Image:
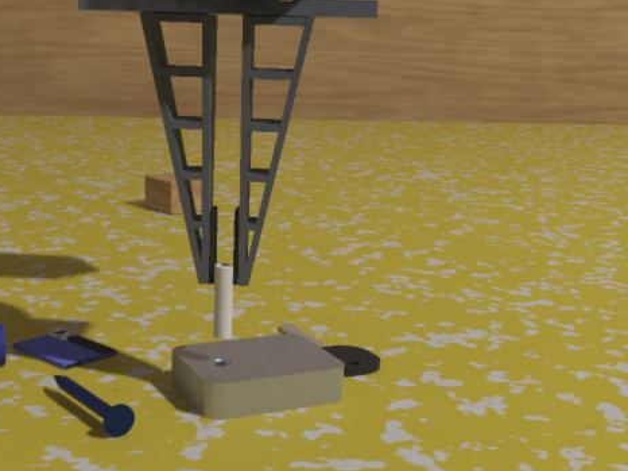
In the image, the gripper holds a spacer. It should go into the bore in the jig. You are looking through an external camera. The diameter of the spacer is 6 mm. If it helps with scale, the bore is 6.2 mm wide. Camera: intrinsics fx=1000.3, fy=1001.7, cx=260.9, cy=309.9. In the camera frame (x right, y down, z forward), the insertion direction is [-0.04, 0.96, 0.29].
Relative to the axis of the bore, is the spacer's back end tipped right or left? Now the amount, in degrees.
Left, 0.4°

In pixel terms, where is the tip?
[222, 335]

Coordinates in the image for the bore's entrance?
[221, 363]

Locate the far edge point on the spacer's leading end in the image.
[222, 333]

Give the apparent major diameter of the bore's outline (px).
19 px

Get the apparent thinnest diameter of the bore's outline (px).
6 px

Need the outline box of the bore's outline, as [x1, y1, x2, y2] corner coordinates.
[212, 359, 231, 366]

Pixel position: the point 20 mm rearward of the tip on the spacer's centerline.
[223, 276]

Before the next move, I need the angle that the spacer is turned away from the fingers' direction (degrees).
0.0°

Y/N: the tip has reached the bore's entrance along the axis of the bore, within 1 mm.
No

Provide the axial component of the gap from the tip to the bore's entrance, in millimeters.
9.4 mm

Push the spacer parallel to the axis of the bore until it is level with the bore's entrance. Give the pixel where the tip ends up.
[221, 362]
